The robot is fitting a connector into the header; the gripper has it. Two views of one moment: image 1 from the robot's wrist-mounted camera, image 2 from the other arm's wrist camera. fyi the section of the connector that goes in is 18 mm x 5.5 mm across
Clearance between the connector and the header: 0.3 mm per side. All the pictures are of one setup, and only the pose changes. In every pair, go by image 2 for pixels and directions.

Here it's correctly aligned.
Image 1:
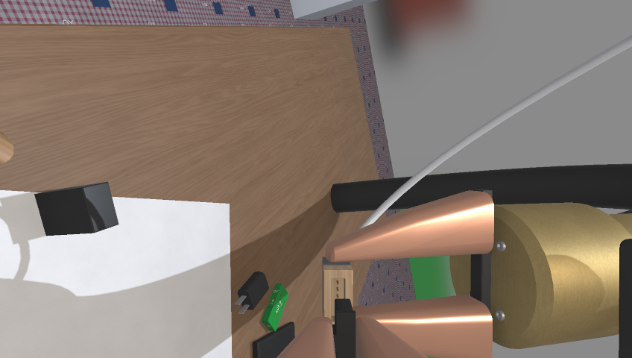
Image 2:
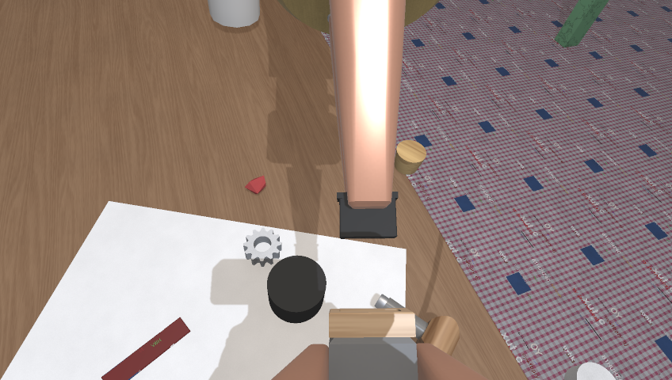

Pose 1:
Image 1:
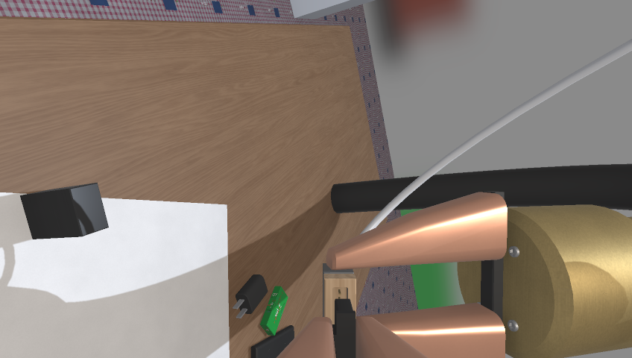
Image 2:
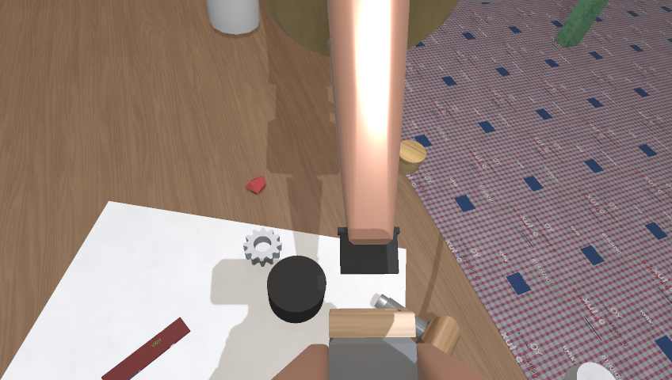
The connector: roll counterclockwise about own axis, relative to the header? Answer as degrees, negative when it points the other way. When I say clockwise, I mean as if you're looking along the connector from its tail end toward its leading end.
0.0
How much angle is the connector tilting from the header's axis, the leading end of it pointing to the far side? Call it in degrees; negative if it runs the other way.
0.0
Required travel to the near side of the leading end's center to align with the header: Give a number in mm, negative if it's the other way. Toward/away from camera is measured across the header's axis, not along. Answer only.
0.0
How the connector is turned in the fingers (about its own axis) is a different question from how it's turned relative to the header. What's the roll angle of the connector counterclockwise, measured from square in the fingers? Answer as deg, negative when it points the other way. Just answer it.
0.0
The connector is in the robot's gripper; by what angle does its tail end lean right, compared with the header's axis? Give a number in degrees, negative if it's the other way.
0.0
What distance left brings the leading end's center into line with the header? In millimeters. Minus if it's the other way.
0.0
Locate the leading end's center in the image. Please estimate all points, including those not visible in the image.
[369, 274]
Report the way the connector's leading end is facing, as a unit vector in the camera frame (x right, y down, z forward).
[0.01, 0.98, -0.21]
